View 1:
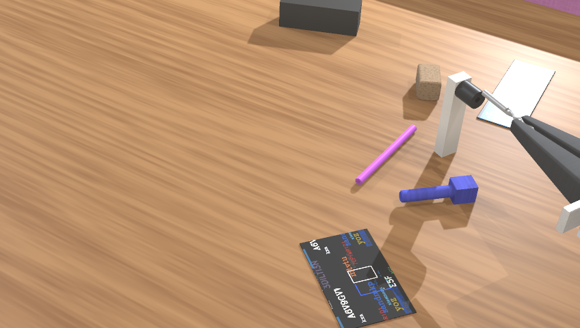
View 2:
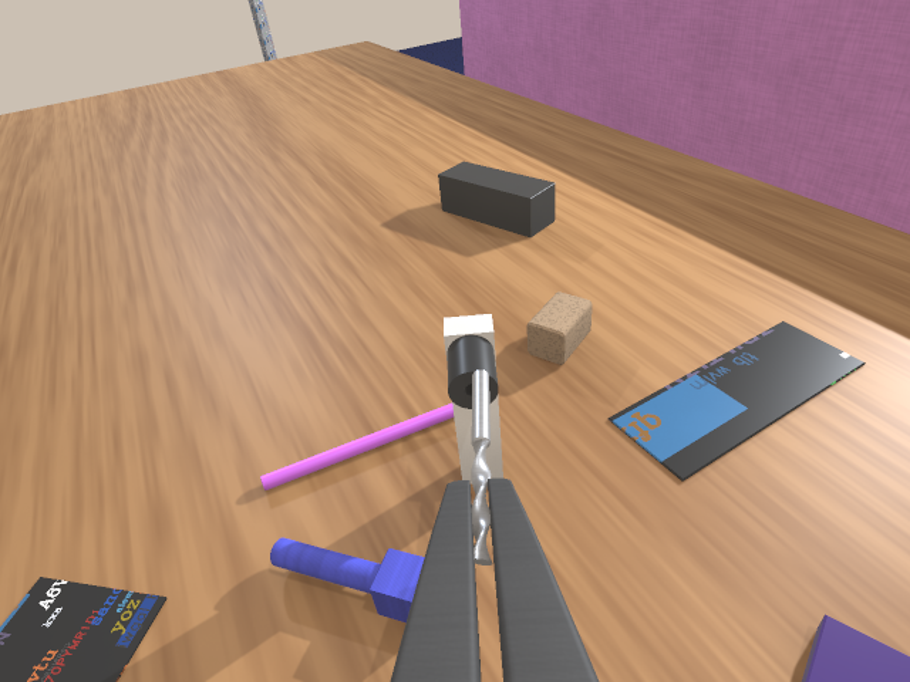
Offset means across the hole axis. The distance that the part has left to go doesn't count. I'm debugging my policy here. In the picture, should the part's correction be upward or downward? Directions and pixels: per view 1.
Downward
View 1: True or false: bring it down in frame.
True
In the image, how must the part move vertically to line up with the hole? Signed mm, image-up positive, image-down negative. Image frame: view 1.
-7.6 mm
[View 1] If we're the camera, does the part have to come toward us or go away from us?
away from us
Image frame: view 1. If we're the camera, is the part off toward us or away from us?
toward us
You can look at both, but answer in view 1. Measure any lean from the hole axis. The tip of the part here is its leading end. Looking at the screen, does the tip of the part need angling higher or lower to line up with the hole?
Lower
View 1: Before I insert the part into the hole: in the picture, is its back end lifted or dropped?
Dropped
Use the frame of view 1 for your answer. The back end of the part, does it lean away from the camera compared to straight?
No
